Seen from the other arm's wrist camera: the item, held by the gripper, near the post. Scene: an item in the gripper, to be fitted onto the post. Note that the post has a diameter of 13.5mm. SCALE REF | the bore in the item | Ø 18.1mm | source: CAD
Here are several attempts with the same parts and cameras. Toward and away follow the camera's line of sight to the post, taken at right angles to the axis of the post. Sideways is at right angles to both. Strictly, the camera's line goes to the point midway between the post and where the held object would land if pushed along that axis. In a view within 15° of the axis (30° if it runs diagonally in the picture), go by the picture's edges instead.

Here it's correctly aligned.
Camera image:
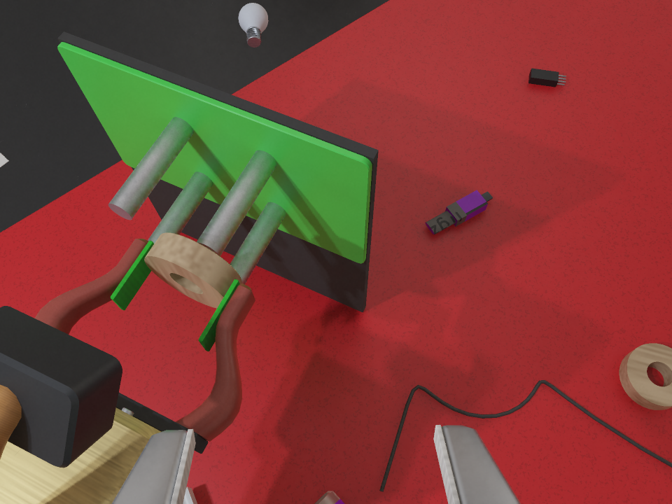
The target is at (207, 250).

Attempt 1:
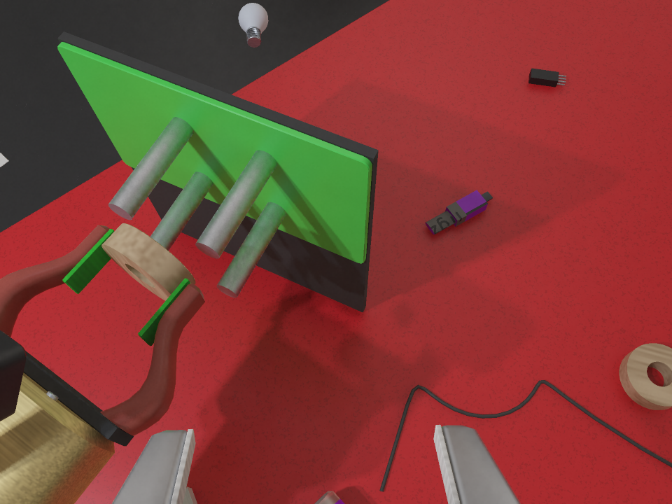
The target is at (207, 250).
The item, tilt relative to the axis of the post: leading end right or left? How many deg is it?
7 deg right
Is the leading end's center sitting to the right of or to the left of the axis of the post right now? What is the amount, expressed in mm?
18 mm left

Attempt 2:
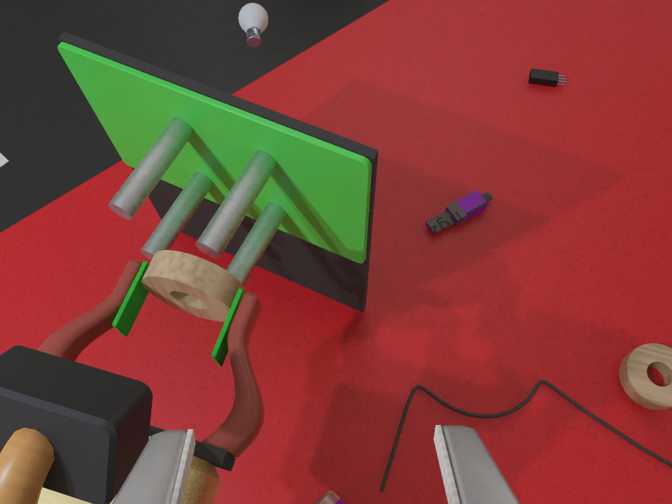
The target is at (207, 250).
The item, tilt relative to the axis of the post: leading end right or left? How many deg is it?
8 deg left
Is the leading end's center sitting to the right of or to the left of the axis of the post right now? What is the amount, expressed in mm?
3 mm right

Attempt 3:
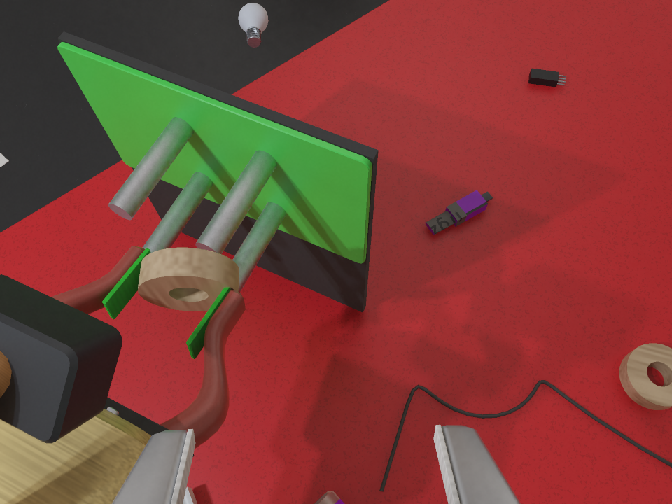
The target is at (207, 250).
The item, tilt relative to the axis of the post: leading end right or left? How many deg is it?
25 deg left
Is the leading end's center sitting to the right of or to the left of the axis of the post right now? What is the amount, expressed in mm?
2 mm left

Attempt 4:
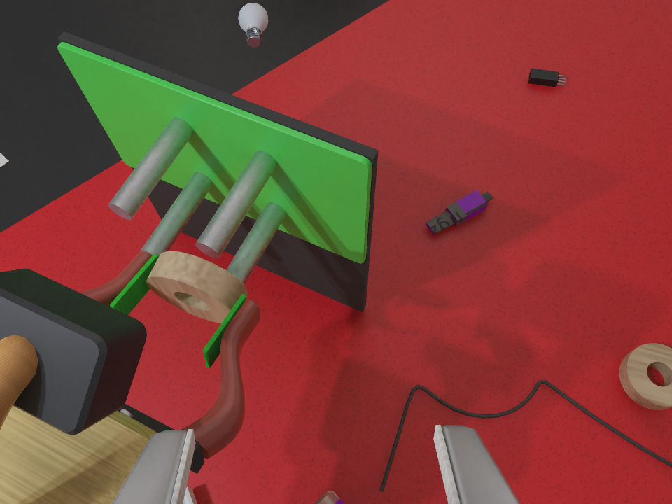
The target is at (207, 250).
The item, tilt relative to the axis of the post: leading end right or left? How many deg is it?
6 deg left
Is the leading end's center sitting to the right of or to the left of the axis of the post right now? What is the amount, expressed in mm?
5 mm right

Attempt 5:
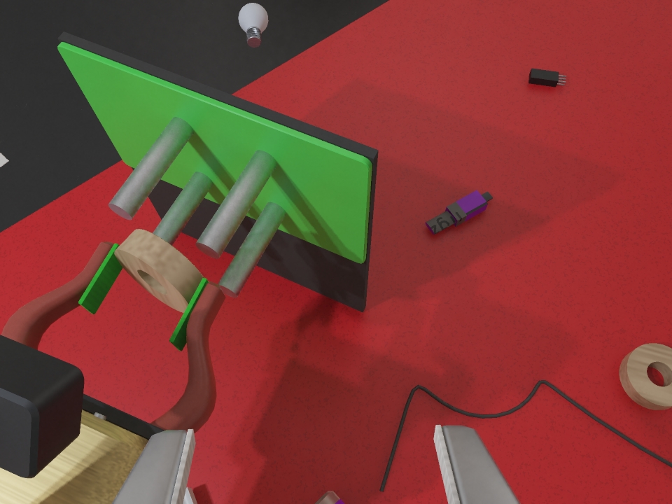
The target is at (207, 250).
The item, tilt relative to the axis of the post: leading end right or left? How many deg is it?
8 deg right
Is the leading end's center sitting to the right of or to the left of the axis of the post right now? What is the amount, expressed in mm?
12 mm left

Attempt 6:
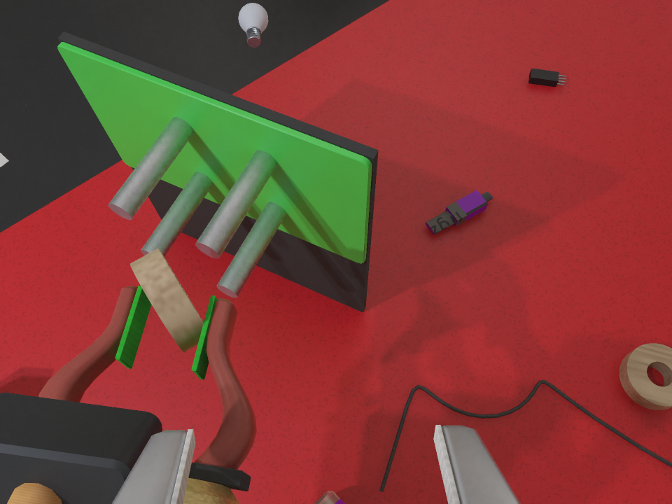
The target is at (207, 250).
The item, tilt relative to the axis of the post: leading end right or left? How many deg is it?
28 deg right
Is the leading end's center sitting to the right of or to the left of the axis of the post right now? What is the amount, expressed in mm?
2 mm right
